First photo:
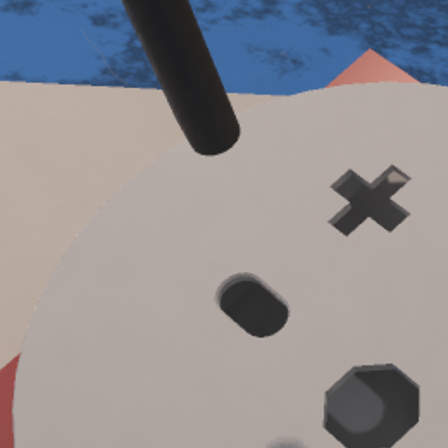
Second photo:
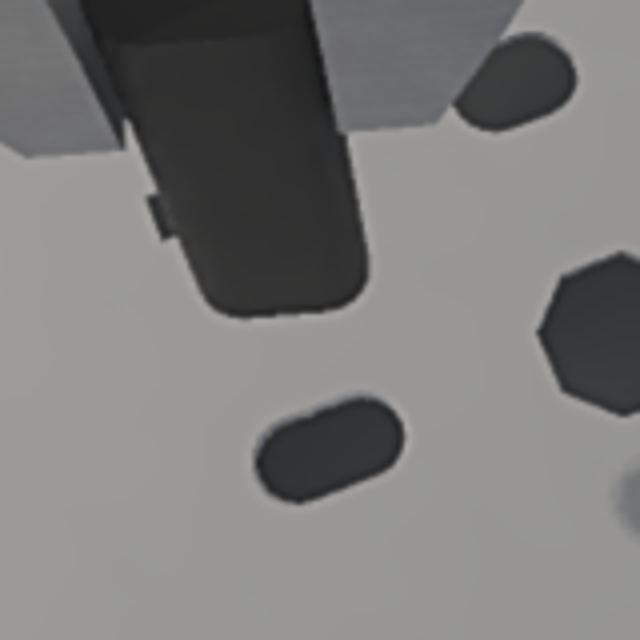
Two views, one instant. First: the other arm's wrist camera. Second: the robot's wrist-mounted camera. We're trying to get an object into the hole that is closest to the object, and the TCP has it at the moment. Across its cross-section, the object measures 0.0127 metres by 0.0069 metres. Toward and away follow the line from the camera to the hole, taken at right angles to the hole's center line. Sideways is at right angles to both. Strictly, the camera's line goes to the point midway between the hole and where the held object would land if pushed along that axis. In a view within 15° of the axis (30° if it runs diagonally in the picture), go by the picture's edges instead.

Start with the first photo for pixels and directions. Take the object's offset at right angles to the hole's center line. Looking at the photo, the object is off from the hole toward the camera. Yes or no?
No
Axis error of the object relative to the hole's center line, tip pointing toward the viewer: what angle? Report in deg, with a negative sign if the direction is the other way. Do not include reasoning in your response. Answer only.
1
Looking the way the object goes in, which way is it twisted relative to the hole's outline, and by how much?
Clockwise, 17°
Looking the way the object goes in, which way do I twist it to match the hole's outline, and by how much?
Counterclockwise, 17°
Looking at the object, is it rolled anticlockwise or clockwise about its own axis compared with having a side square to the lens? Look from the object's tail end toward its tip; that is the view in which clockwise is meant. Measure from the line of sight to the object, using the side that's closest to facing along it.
anticlockwise
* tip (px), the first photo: (206, 120)
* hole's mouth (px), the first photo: (252, 305)
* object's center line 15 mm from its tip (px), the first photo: (172, 41)
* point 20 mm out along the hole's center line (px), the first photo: (215, 228)
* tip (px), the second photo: (283, 270)
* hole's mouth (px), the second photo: (330, 448)
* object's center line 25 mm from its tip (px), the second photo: (252, 165)
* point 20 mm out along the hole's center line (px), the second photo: (317, 396)
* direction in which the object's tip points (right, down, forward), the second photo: [0.02, 0.30, 0.95]
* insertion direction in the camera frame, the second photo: [0.01, 0.30, 0.95]
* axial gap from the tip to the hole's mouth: 39.2 mm
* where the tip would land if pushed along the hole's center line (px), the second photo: (314, 391)
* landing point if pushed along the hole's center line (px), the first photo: (279, 284)
